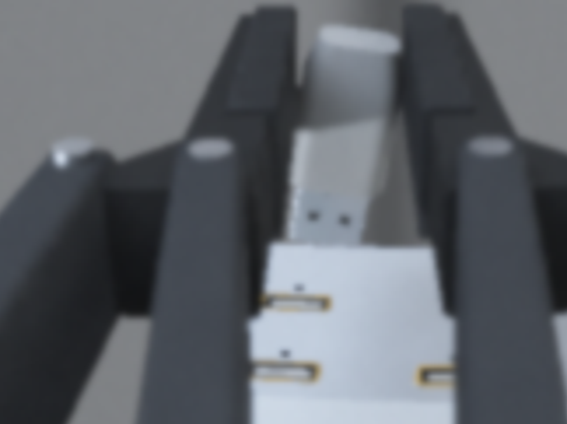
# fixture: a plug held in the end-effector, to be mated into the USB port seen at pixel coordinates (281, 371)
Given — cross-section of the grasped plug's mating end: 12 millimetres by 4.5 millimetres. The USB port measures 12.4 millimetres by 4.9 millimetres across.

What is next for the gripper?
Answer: Tilt the plug's rear end 9 degrees left and 6 degrees farther from the camera, pivoting on its tip. Roll it 4 degrees clockwise, as seen from its rear end. Shift the plug 0.008 m left and 0.006 m closer to the camera. Then slide it straight in.
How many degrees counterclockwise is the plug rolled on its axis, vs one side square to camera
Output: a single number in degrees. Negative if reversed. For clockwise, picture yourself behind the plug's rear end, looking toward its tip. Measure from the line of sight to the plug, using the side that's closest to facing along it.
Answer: 4
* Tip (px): (324, 238)
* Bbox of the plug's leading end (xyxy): [289, 226, 358, 250]
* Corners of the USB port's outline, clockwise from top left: (249, 361), (317, 364), (315, 380), (245, 377)
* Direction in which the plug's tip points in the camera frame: [-0.17, 0.92, 0.35]
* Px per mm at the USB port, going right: 5.6
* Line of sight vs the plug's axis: 56 degrees
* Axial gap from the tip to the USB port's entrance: 0.024 m
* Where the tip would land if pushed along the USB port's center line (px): (327, 350)
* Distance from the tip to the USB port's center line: 0.010 m
